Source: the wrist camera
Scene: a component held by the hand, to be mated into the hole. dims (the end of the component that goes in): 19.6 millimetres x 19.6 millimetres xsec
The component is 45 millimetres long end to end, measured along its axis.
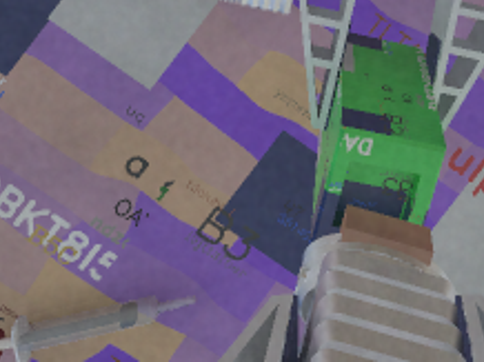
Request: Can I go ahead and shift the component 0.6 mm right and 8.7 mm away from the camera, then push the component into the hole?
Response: No. Tilt the component's rear end 2 degrees right and 10 degrees away from the camera, pivoting on its tip. Then make that move, and slide it straight in.
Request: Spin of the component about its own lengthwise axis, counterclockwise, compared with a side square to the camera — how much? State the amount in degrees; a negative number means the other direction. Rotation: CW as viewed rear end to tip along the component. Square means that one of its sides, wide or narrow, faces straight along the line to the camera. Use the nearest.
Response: -16
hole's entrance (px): x=376, y=200
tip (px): x=377, y=256
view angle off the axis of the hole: 40 degrees
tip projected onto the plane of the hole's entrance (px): x=372, y=171
